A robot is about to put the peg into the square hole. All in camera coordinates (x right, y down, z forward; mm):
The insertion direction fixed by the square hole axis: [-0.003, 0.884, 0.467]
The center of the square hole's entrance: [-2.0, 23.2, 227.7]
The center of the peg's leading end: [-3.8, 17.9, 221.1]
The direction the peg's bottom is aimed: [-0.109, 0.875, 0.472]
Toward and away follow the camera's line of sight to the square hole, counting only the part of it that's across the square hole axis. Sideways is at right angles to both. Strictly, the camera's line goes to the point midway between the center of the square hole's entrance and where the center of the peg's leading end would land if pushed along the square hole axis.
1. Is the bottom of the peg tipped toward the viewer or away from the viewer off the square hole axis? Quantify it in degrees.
0.6° away
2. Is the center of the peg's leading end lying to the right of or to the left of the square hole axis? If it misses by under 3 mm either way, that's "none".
none
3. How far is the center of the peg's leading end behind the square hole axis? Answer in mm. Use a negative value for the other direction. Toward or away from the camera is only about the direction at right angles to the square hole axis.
-3.3
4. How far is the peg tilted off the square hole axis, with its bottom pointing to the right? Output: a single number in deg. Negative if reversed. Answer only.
-6.0
